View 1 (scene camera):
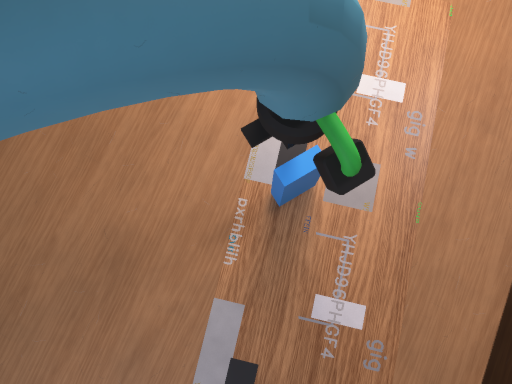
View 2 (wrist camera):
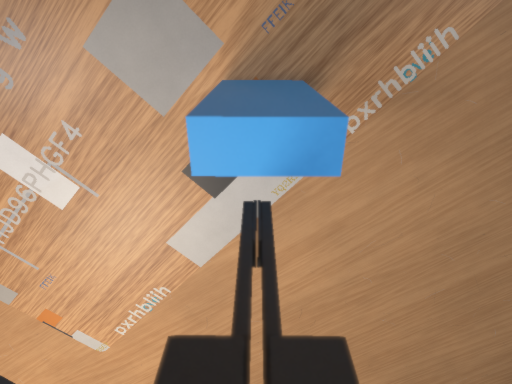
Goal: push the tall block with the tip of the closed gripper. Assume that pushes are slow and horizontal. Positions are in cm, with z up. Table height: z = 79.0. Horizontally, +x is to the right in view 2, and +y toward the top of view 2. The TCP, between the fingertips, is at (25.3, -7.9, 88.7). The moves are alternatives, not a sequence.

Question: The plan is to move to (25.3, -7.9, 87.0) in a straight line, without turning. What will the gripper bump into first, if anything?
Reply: Nothing

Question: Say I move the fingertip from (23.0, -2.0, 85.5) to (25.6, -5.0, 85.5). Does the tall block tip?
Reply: Yes.

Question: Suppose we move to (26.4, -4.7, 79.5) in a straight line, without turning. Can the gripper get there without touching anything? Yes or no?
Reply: No

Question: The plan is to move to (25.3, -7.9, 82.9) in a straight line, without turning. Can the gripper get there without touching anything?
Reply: Yes

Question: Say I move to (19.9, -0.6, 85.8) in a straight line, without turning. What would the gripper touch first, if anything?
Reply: The tall block
